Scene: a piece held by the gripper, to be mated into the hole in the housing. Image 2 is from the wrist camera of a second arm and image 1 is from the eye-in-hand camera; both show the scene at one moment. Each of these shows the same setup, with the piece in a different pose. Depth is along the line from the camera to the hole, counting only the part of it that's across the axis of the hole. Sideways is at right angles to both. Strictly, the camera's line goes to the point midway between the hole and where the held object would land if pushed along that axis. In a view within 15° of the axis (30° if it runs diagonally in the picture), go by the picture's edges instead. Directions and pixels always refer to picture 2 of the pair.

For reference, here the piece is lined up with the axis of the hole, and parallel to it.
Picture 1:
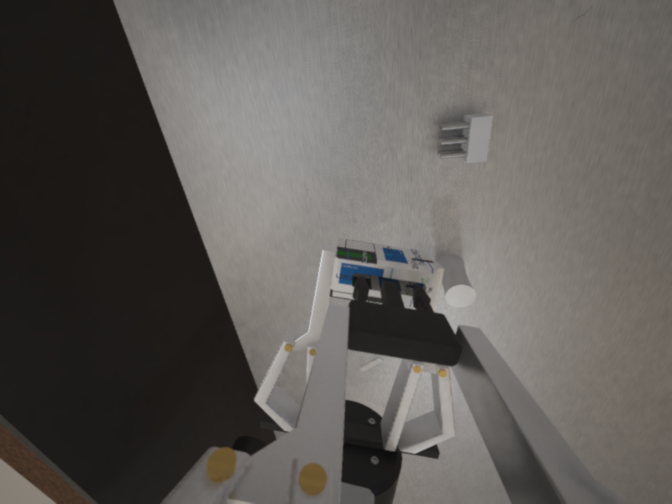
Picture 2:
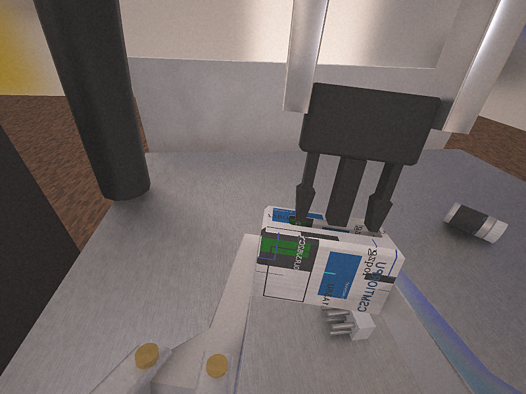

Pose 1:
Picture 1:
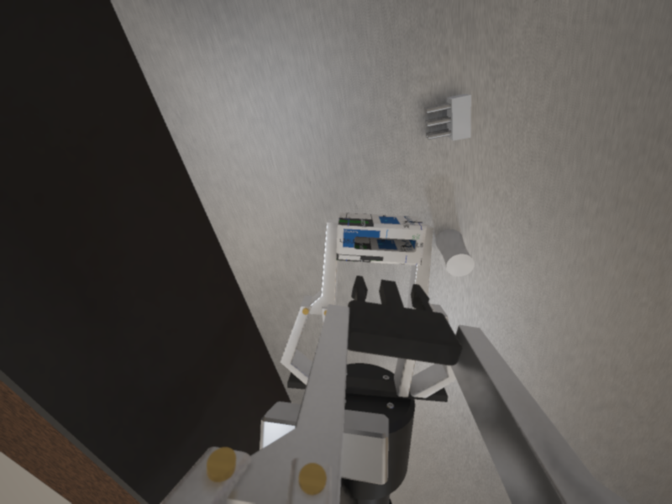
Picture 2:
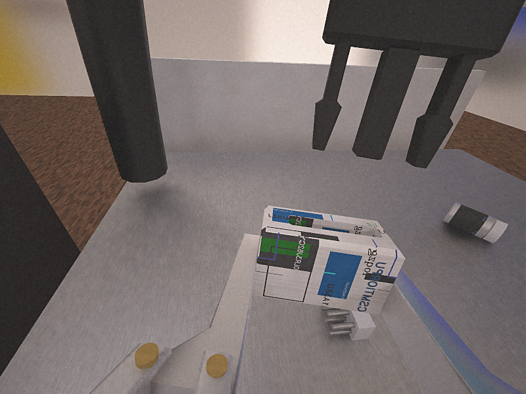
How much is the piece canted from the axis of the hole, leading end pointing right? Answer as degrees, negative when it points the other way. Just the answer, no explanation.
-1
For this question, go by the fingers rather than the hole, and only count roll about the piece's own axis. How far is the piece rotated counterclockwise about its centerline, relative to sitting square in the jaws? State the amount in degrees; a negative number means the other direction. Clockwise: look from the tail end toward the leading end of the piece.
0
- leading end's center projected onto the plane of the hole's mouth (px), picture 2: (338, 243)
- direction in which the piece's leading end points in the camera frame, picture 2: [-0.13, 0.90, 0.41]
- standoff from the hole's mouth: 32 mm
